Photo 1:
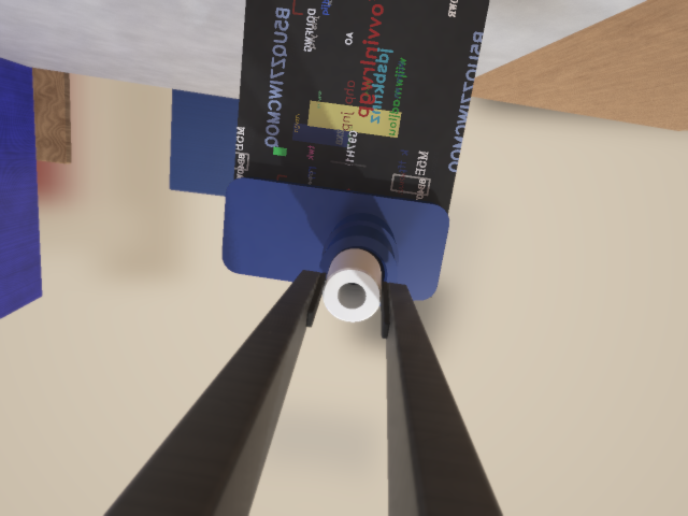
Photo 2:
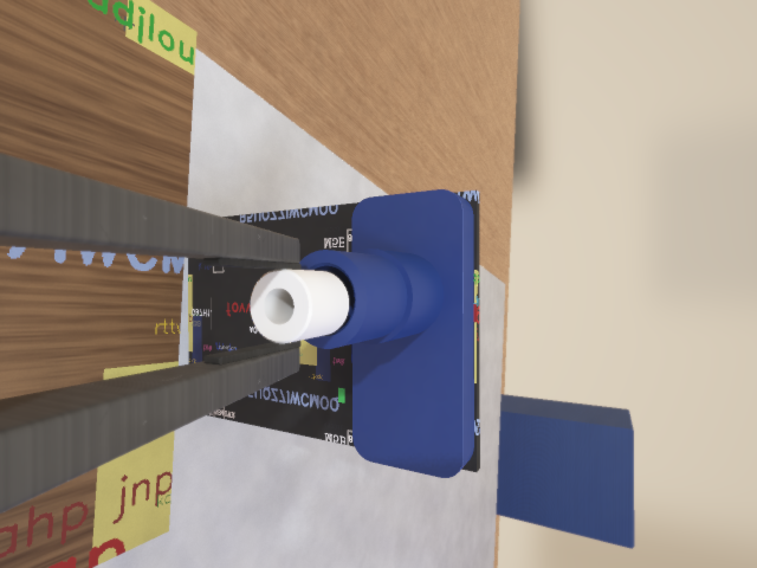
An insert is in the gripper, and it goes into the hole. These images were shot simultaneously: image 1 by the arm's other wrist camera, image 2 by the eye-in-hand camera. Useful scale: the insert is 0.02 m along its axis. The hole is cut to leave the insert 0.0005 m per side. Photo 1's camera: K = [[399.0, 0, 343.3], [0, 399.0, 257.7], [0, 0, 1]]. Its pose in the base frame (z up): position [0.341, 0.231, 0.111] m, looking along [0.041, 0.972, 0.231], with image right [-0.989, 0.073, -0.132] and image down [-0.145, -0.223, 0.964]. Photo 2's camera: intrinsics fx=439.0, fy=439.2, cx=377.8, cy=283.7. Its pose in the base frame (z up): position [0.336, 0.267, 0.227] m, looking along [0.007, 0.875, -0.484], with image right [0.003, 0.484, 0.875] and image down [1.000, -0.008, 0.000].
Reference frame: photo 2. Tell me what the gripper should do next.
Swing the insert's rear end 5.7° away from the viewer, pivoting on its leading end. Move the insert 1.0 mm toward the top of the picture and 0.8 mm toward the viewer. Then guide it straight in.
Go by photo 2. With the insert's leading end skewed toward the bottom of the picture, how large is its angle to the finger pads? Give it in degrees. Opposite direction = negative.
0.0
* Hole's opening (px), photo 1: [357, 274]
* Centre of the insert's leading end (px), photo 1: [355, 273]
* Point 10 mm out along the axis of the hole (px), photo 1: [356, 282]
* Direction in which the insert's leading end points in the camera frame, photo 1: [0.08, -0.32, 0.94]
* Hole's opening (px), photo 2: [324, 299]
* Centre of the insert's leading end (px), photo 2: [320, 303]
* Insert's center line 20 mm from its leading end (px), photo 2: [279, 306]
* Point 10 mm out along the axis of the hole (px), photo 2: [303, 300]
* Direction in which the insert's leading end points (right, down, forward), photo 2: [0.39, 0.00, 0.92]
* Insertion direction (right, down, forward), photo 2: [0.48, -0.01, 0.88]
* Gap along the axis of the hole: 1.1 mm
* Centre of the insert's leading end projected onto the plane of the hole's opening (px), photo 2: [322, 302]
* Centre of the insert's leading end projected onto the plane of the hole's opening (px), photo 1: [355, 272]
